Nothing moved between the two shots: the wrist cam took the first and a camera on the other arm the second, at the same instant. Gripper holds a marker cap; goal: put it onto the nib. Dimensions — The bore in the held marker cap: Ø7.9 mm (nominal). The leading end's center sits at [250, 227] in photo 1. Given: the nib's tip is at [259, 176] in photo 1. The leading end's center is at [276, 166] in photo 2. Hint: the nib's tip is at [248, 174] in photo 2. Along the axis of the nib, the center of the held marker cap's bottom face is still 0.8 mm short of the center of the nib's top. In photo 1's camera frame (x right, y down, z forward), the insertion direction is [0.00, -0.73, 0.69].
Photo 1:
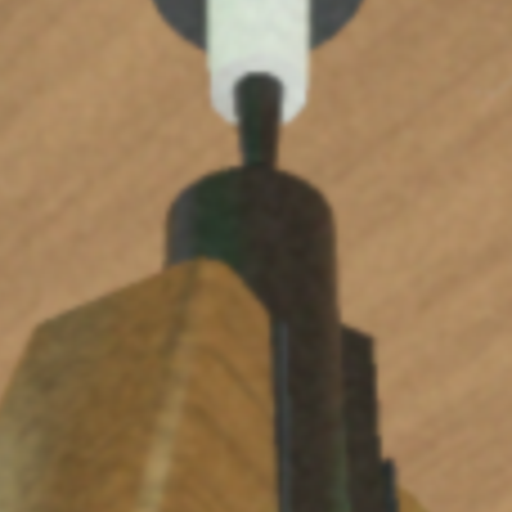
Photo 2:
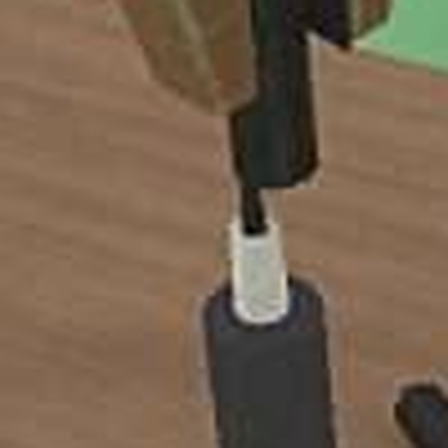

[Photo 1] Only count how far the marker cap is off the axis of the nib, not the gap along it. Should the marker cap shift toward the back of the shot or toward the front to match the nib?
Toward the front
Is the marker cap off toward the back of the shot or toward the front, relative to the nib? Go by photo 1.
Toward the back
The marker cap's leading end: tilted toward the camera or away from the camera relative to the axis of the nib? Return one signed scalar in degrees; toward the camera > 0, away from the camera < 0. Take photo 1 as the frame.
0
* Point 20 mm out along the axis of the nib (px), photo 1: [260, 443]
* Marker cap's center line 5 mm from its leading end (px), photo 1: [250, 287]
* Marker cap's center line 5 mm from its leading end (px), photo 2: [272, 129]
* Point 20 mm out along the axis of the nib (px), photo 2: [232, 24]
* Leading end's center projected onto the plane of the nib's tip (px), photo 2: [276, 172]
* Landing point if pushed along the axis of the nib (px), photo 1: [250, 217]
